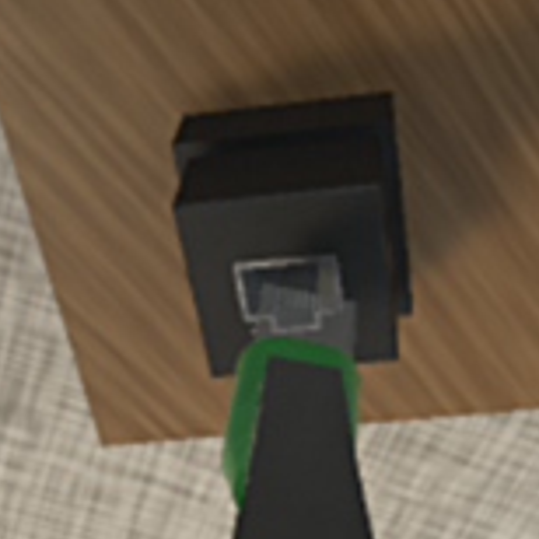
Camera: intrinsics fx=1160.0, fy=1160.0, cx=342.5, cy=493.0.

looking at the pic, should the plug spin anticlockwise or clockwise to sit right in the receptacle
anticlockwise
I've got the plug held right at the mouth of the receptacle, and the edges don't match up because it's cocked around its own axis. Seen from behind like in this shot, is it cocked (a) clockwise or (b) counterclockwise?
a
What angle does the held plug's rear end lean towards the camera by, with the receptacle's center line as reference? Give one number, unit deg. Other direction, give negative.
0
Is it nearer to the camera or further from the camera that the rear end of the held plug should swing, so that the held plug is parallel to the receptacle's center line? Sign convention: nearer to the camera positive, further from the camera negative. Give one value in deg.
0
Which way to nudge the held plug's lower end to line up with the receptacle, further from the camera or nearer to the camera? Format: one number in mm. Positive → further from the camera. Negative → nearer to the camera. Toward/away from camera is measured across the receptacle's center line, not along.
+0.5
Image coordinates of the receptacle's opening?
[289, 288]
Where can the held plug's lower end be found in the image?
[305, 315]
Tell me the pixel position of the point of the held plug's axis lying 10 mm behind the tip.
[300, 357]
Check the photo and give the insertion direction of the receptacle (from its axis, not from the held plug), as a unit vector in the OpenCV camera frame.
[0.03, -0.62, 0.79]
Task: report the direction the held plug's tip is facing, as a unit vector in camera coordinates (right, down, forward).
[0.03, -0.62, 0.79]
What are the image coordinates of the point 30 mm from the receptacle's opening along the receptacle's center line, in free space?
[270, 419]
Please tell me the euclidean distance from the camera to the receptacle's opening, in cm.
15.3 cm
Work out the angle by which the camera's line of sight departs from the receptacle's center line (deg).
28 degrees
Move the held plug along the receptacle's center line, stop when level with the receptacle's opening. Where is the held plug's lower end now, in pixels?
[308, 287]
